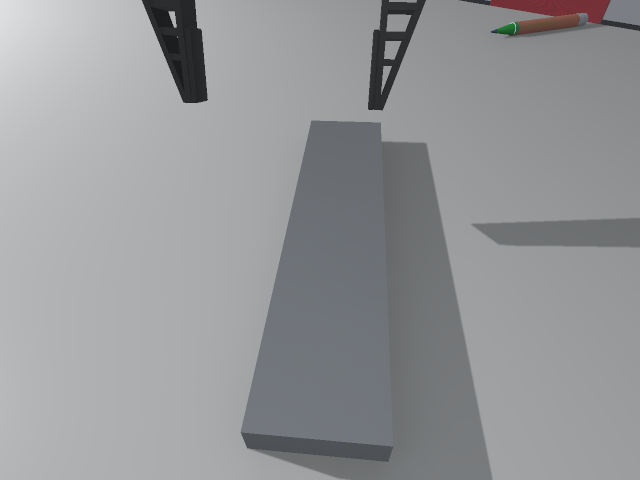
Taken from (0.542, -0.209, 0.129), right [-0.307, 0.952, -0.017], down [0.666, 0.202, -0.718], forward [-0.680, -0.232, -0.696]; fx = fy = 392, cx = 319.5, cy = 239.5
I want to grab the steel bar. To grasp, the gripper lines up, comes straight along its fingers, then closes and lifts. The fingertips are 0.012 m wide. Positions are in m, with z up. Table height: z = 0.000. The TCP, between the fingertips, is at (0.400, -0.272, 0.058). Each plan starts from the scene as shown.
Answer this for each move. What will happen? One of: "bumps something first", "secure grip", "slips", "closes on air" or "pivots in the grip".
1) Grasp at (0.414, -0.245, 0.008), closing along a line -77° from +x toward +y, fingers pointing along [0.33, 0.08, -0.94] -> secure grip
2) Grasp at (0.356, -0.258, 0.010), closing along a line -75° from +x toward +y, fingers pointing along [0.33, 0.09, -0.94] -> pivots in the grip
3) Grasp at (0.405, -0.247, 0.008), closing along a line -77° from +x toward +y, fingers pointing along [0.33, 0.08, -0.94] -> secure grip
